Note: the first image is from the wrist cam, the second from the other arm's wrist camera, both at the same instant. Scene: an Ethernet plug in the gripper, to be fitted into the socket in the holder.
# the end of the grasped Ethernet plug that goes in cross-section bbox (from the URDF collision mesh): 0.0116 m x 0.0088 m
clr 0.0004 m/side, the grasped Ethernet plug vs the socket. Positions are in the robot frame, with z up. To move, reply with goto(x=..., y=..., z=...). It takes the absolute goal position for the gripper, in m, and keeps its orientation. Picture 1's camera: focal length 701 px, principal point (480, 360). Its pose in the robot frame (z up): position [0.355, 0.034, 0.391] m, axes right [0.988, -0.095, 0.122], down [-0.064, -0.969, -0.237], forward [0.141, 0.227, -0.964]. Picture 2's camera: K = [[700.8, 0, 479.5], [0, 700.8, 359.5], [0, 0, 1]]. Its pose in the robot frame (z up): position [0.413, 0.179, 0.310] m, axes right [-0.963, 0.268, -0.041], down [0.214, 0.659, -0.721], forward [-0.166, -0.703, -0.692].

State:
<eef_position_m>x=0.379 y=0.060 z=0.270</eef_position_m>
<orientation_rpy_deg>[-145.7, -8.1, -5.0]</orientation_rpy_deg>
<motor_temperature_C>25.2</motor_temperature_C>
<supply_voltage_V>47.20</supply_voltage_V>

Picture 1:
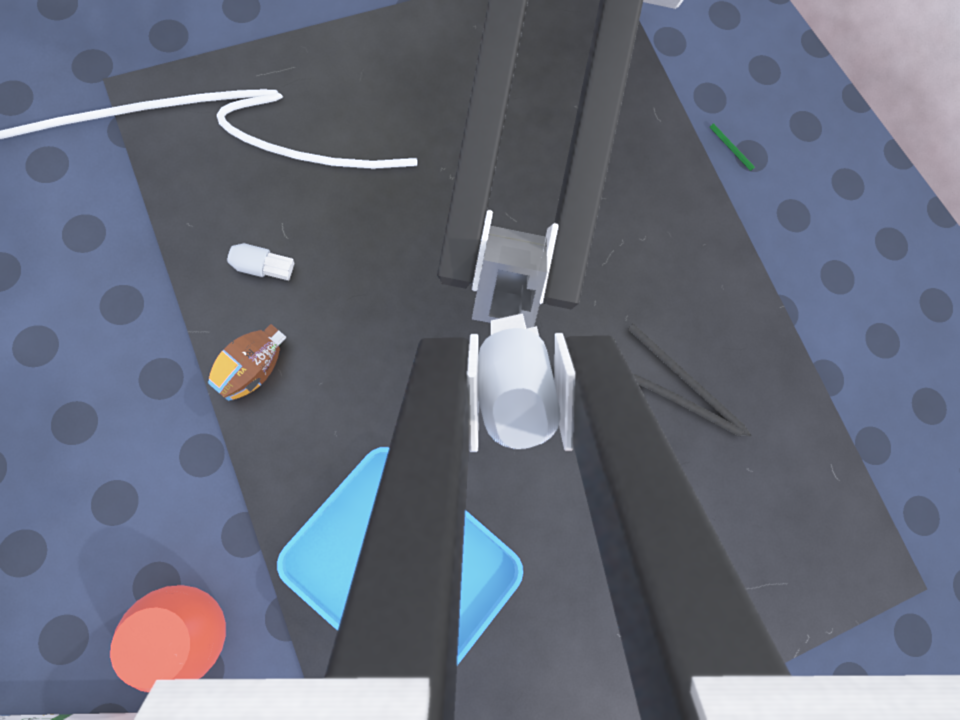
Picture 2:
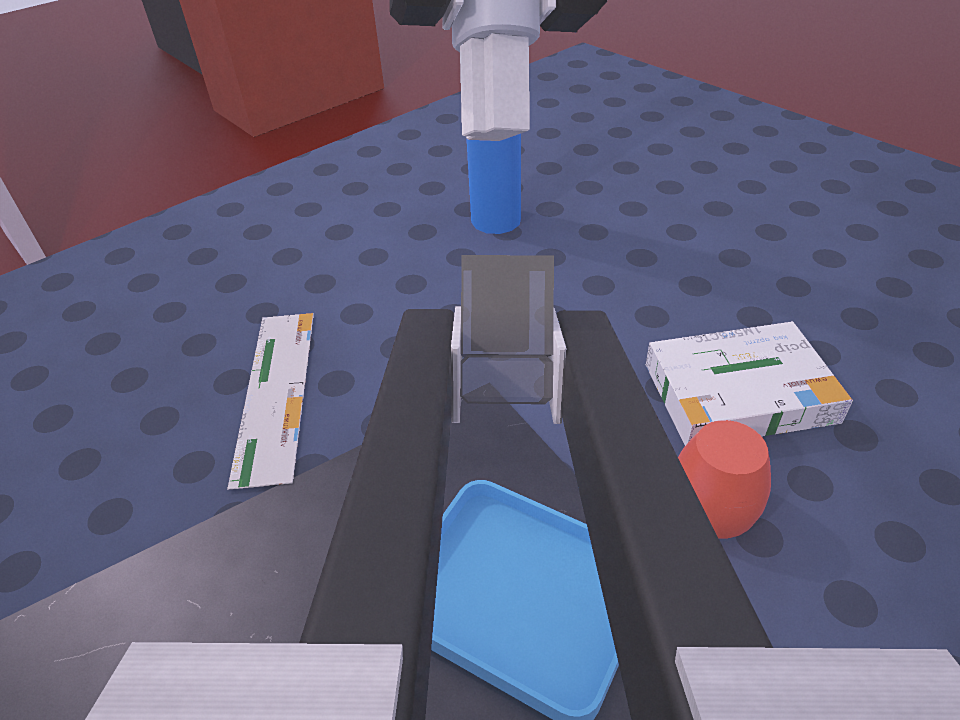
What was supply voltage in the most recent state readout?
47.20 V

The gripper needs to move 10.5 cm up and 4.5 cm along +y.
goto(x=0.379, y=0.105, z=0.375)
